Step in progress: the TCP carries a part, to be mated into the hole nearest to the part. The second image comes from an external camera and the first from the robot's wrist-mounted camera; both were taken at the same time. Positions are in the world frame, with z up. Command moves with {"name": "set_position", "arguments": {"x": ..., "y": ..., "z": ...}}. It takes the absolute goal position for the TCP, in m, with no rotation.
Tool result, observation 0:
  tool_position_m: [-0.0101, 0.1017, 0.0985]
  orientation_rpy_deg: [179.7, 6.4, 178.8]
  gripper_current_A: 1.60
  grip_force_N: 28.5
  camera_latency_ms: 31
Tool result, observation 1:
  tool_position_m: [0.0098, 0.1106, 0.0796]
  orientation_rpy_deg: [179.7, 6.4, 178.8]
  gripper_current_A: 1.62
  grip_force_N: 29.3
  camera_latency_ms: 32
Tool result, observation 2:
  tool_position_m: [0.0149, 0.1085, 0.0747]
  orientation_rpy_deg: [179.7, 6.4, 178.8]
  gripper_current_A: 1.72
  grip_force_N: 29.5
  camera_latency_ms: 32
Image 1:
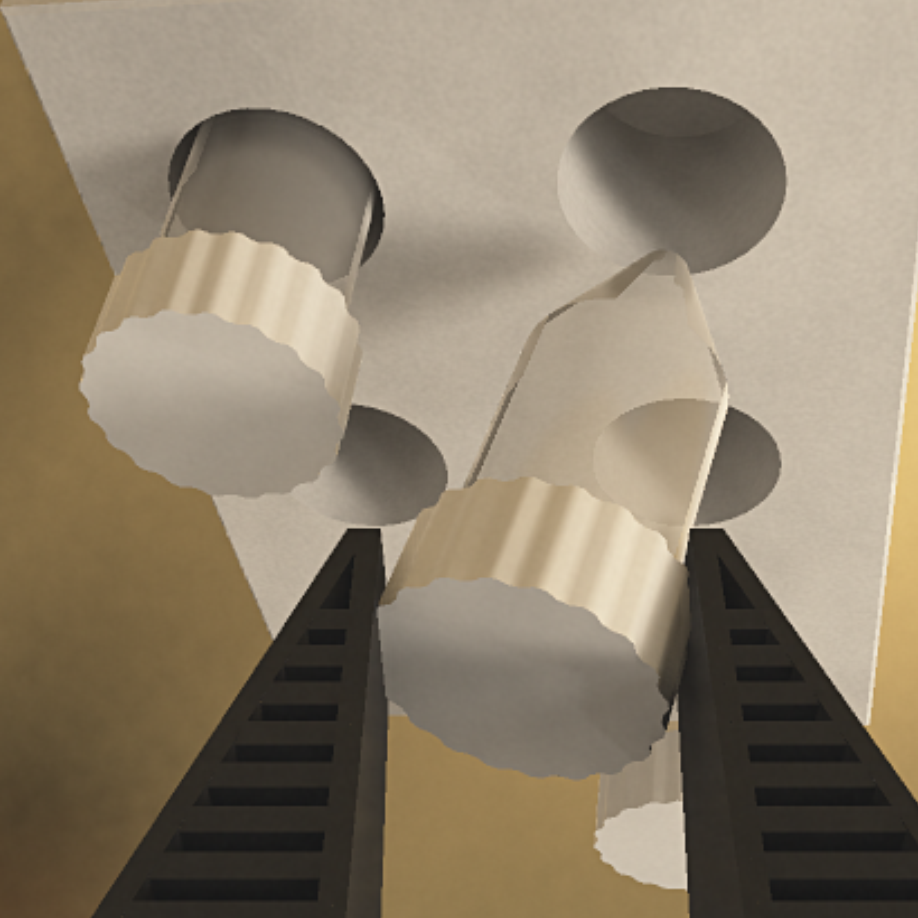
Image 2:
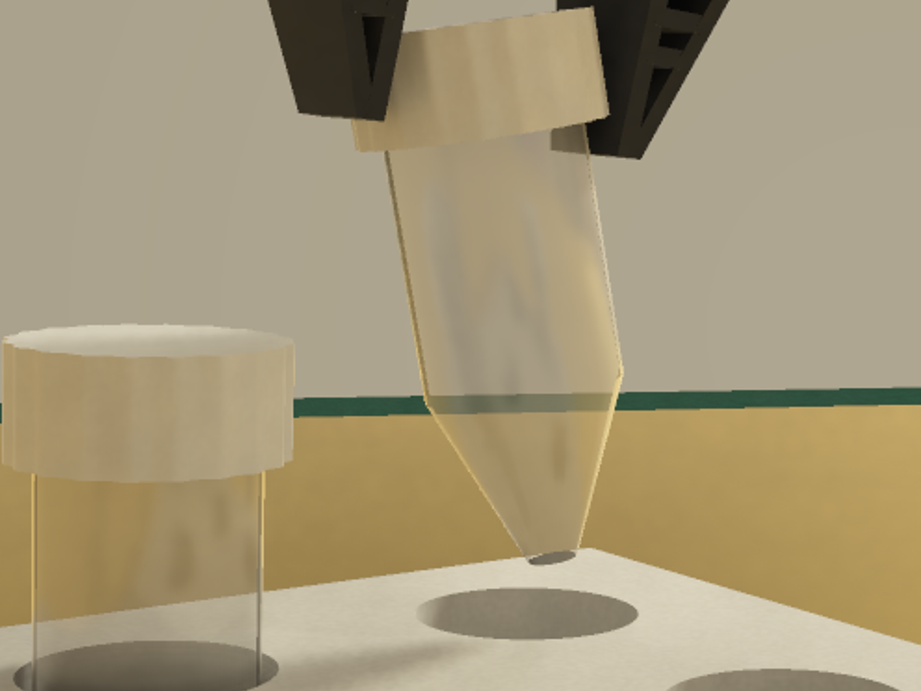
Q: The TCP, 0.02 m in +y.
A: {"name": "set_position", "arguments": {"x": 0.0149, "y": 0.1285, "z": 0.0747}}
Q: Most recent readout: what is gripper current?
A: 1.72 A
